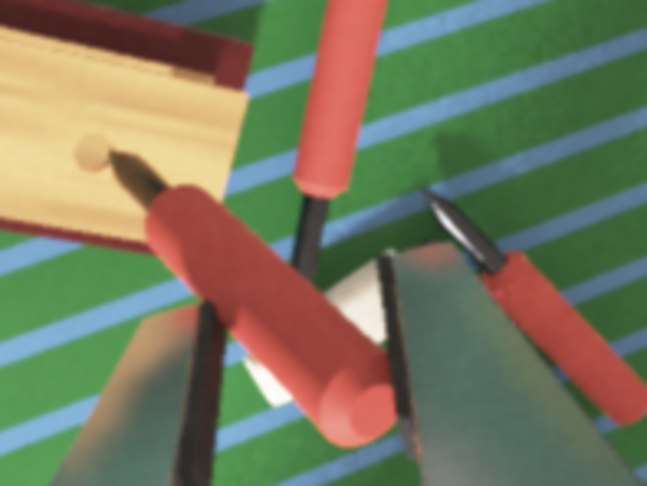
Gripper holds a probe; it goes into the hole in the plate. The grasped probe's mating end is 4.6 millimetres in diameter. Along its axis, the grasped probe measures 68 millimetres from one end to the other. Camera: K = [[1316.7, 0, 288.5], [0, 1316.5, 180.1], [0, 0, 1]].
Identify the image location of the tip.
(110, 151)

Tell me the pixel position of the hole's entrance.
(94, 152)

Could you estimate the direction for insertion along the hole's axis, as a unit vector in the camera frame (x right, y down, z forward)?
[-0.37, -0.23, 0.90]

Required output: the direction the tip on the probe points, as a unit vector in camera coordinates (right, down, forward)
[-0.46, -0.36, 0.81]

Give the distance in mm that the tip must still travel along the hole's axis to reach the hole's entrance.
6.2 mm

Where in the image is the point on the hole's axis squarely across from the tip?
(105, 162)

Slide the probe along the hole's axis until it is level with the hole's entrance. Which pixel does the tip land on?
(99, 141)

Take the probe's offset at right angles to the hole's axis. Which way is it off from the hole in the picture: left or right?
Right

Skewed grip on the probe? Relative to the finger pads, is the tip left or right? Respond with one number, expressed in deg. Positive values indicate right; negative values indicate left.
-26

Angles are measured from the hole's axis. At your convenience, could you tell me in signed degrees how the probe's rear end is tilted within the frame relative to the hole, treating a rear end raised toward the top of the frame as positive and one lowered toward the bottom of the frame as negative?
-9°

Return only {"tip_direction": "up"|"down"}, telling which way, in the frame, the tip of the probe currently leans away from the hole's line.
{"tip_direction": "up"}

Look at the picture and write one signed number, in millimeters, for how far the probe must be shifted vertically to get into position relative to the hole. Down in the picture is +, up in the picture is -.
+1.5 mm

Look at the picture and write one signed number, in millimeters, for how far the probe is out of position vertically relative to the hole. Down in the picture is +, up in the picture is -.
-1.5 mm

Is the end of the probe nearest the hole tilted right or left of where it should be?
left

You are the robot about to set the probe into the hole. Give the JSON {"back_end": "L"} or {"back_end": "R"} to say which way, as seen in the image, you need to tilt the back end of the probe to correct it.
{"back_end": "L"}
